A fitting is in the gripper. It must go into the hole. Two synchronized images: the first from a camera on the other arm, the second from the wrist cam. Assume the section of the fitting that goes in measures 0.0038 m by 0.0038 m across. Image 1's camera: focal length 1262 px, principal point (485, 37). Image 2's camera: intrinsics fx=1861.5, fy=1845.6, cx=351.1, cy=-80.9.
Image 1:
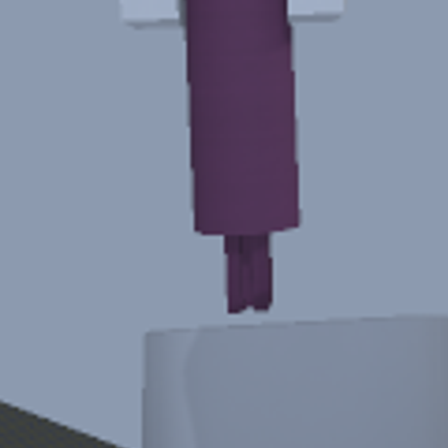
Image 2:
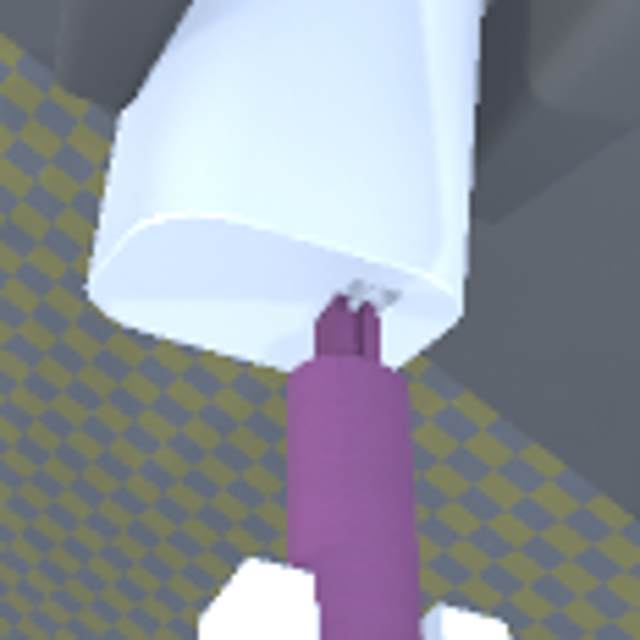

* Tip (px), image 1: (250, 307)
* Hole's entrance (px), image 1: (231, 327)
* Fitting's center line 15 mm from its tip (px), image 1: (244, 147)
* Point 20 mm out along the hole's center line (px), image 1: (229, 115)
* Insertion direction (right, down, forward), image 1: [0.06, 0.97, -0.24]
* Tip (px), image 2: (346, 311)
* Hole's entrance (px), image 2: (368, 297)
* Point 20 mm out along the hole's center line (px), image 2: (345, 541)
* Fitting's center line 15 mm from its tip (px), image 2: (350, 470)
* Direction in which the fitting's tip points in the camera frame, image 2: [-0.02, -0.62, 0.78]
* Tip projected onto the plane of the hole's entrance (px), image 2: (348, 292)
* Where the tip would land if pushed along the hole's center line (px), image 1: (251, 326)
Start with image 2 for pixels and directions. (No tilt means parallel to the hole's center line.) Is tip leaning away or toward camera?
away
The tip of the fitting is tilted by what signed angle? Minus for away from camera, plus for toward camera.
-15°
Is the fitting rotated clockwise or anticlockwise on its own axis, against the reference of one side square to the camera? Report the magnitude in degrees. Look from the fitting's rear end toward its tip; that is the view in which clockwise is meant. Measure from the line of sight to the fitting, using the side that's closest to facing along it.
Can't tell exactly from this view: somewhere between 52° clockwise and 2° anticlockwise. A closer look or another angle would help.
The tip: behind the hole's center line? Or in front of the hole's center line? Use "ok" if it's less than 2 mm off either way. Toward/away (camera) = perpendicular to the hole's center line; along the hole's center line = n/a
ok
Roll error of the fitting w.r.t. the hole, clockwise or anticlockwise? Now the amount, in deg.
Hard to tell from this view: probably between 34° clockwise and 20° anticlockwise. A closer look or another angle would help.
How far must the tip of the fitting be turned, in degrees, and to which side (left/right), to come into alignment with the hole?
6 degrees, right
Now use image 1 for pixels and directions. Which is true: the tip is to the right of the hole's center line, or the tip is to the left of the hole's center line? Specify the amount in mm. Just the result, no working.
2 mm right
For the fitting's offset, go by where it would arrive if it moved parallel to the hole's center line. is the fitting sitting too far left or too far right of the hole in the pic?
too far right
